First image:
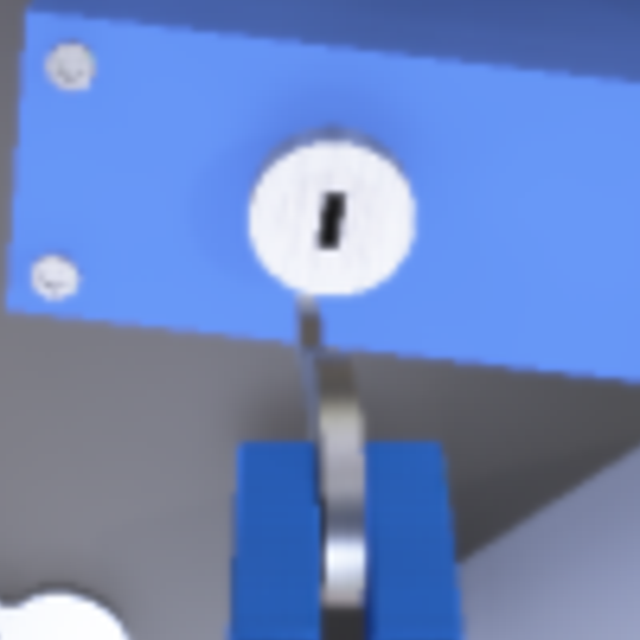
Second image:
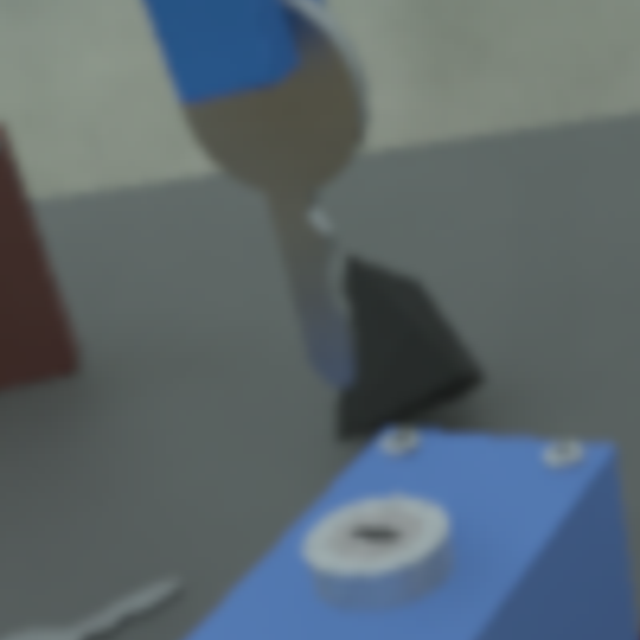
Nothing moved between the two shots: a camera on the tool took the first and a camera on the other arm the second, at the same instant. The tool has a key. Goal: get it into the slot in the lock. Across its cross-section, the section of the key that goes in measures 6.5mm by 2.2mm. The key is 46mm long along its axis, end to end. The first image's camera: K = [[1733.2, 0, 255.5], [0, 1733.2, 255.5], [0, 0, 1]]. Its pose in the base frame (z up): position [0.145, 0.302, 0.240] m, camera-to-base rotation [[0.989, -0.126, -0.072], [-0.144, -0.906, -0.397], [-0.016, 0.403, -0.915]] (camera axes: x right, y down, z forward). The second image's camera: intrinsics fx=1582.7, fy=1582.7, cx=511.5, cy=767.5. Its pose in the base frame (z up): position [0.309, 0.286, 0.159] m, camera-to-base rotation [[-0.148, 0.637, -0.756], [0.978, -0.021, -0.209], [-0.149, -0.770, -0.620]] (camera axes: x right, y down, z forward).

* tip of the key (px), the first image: (303, 304)
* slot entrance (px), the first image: (331, 221)
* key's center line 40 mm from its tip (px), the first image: (339, 505)
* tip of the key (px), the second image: (343, 384)
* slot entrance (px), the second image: (375, 534)
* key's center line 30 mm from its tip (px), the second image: (283, 140)
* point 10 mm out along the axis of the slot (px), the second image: (359, 465)
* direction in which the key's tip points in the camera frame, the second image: [0.15, 0.73, 0.67]
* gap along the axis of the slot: 19.3 mm
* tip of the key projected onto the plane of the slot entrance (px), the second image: (375, 520)
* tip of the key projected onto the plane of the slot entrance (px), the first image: (302, 231)

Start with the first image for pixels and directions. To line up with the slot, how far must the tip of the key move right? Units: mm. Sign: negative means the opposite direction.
3.4

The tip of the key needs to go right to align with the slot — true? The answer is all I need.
yes

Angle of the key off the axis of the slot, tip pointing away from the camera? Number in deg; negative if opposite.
1

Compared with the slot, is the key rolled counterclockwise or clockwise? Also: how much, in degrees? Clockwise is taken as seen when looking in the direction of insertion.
Unclear from this view: probably between 16° clockwise and 13° counterclockwise. A closer look or another angle would help.

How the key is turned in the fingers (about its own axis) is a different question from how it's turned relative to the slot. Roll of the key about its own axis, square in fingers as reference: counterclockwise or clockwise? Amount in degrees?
Can't tell exactly from this view: probably between 5° clockwise and 24° counterclockwise. I'd look again from closer, or from another side.

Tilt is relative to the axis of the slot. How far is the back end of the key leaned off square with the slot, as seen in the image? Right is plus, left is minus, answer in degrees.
4°

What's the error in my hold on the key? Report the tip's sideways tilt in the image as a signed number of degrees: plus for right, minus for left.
-4°
